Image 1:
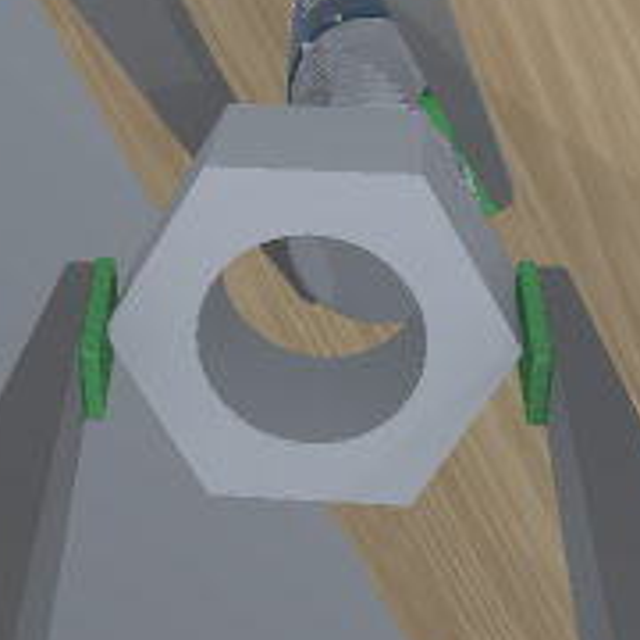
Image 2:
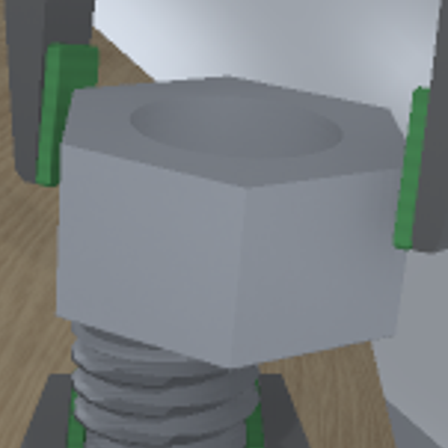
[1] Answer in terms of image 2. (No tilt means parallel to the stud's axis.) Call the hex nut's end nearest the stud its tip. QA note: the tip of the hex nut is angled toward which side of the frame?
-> Left
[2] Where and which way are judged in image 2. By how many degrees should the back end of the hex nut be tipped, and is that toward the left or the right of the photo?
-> 3.6°, toward the left.
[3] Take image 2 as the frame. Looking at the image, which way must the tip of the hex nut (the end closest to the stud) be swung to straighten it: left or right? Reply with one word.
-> right
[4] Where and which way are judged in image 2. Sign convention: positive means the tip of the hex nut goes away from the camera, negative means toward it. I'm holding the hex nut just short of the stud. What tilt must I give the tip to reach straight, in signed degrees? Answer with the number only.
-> -1.7
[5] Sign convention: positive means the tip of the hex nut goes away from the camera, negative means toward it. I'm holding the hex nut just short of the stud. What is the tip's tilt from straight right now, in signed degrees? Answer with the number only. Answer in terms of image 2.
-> 1.7
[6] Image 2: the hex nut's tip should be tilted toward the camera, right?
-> yes
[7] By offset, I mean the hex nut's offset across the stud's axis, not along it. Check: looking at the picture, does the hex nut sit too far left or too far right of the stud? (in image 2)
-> Too far right
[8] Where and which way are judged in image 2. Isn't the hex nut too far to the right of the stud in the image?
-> Yes
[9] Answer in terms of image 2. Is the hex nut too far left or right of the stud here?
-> right
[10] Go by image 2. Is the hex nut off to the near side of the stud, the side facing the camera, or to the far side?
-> near
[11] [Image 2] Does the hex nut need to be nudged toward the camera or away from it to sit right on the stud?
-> Away from it
